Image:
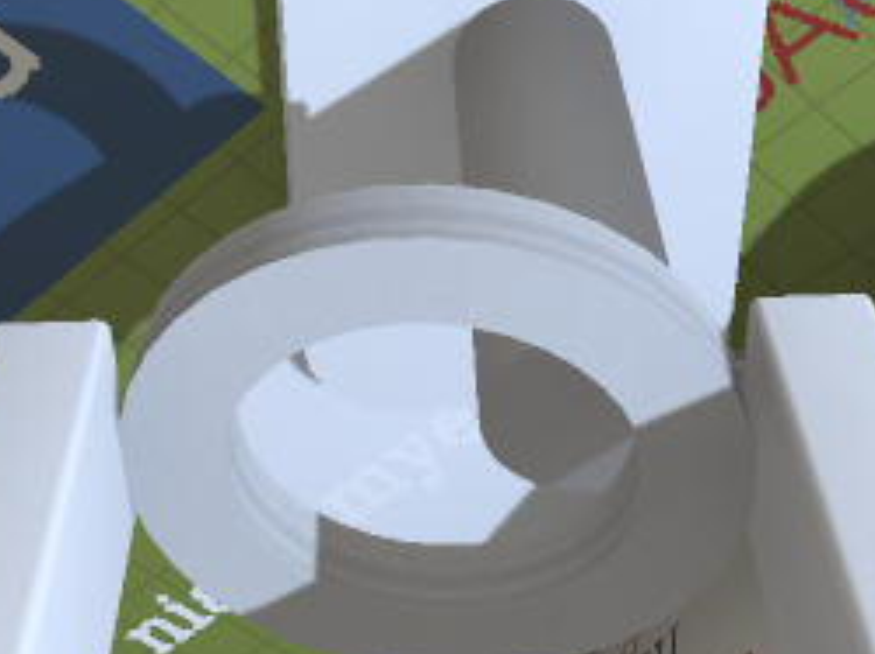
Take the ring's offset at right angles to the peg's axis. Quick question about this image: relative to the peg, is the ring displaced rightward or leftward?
It's displaced leftward.
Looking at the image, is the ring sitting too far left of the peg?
Yes
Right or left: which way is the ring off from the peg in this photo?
It's off to the left.
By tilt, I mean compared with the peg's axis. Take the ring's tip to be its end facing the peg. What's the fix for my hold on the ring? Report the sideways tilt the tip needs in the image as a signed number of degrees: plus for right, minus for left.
-4°
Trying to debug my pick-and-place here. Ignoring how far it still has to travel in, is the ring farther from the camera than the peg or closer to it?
Closer
